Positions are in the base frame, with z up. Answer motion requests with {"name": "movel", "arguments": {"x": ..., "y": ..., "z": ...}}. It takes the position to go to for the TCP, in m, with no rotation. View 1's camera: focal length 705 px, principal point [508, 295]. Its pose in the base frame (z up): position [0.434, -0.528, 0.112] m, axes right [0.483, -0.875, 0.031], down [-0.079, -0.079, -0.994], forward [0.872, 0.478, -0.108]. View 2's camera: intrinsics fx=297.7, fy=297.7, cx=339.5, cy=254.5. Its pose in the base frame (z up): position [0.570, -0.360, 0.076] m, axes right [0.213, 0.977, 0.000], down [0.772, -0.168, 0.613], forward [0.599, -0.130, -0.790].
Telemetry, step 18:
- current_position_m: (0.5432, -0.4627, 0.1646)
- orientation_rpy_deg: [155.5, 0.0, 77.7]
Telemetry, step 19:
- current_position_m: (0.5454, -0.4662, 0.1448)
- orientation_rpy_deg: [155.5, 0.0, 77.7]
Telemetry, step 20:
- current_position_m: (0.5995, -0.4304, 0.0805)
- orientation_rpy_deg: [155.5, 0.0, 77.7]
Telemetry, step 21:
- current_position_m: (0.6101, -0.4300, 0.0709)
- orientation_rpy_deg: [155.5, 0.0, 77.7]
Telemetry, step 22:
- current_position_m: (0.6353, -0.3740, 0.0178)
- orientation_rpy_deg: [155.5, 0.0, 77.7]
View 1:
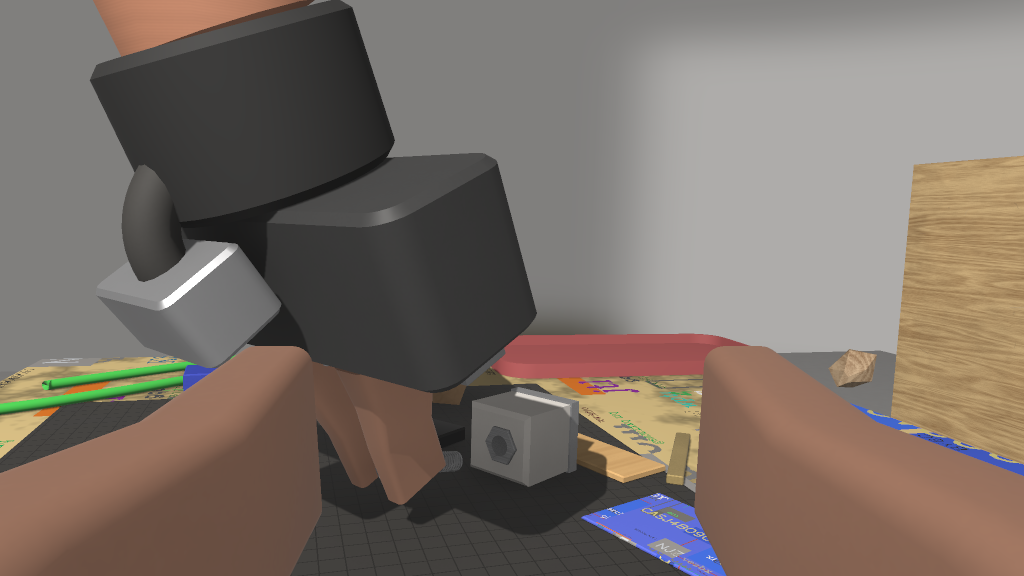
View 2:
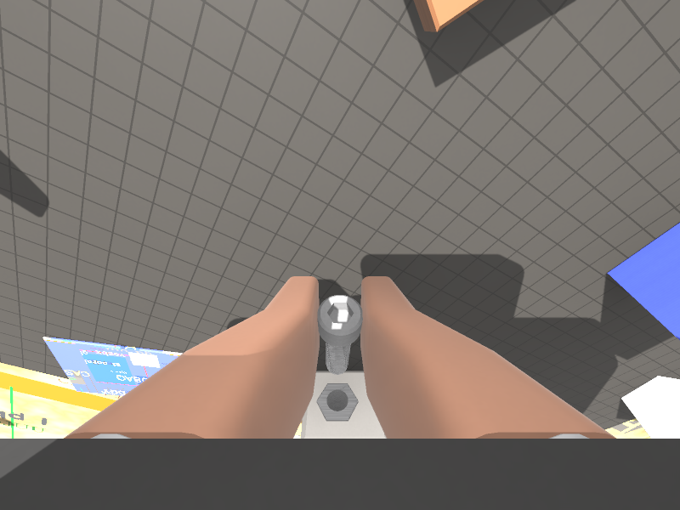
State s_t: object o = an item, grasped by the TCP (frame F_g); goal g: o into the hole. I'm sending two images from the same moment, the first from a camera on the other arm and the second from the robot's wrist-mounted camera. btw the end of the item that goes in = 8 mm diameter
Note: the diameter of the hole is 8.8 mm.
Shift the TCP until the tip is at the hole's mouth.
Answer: {"name": "movel", "arguments": {"x": 0.6604, "y": -0.3794, "z": 0.0182}}
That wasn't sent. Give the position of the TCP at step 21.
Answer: (0.6101, -0.4300, 0.0709)
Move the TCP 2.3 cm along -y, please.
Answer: {"name": "movel", "arguments": {"x": 0.6353, "y": -0.3970, "z": 0.0178}}
